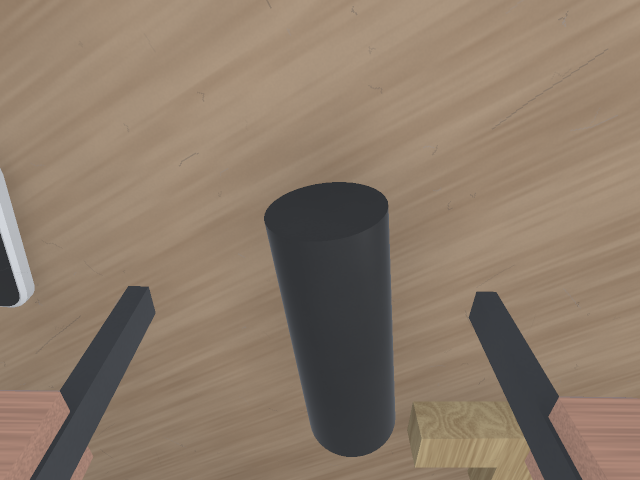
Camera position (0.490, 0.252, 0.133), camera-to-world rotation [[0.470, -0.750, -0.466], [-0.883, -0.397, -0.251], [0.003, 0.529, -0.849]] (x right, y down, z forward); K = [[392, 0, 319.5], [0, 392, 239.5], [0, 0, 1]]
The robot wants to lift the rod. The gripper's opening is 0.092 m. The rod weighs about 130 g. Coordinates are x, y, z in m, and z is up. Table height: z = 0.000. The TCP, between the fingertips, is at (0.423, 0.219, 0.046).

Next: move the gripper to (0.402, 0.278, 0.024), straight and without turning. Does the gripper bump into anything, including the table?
Yes.
